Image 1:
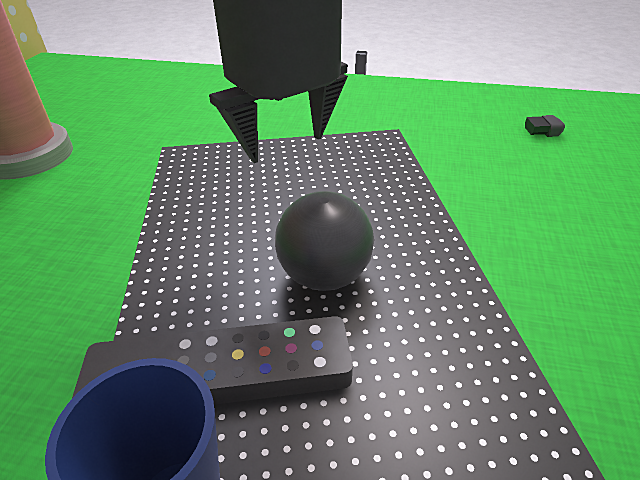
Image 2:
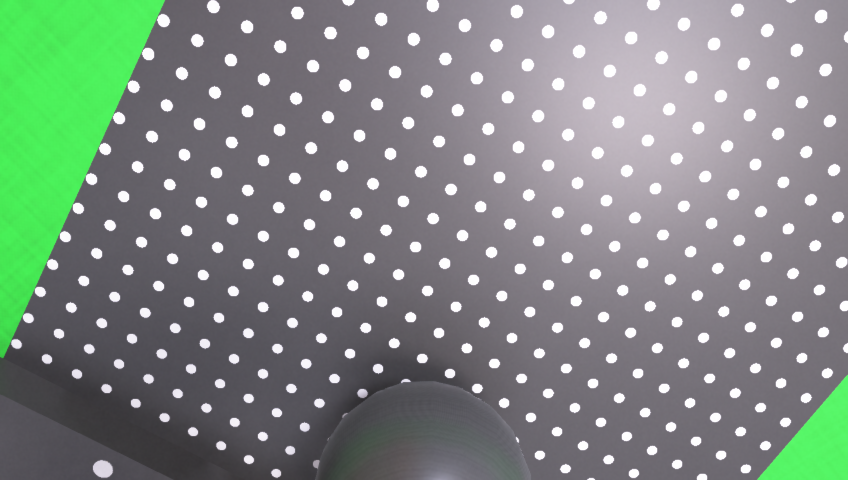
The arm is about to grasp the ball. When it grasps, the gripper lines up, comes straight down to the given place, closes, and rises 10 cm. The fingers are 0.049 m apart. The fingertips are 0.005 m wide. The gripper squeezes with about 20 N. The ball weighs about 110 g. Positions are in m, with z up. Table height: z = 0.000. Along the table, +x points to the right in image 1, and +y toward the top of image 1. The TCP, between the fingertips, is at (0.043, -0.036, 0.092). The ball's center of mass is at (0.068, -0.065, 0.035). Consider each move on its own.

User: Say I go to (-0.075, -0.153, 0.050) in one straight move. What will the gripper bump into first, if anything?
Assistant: Nothing

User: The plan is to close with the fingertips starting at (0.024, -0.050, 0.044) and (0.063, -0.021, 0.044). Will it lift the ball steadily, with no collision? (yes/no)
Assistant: no

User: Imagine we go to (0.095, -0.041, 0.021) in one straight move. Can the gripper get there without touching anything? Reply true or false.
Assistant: false
